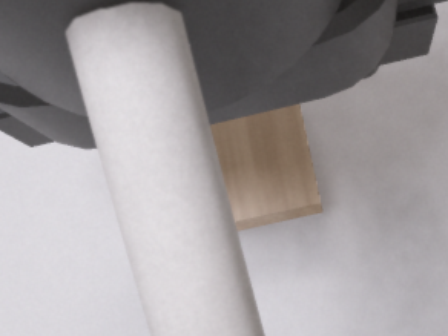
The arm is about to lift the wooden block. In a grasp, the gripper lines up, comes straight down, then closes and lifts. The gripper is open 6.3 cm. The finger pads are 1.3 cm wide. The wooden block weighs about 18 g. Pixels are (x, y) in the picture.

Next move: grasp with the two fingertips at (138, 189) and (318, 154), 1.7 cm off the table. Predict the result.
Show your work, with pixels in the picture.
Way in: clear.
The fingers overlap it by 0.4 cm from their tips.
Width at the pads: 3.3 cm
Once gripped, the pads press on it head-on.
Weight: about 18 g
Center of mass: (262, 161), 0.3 cm horizontally from the middle of where it's gripped
The pads can hold that.
Answer: It's held firmly, and lifts cleanly.
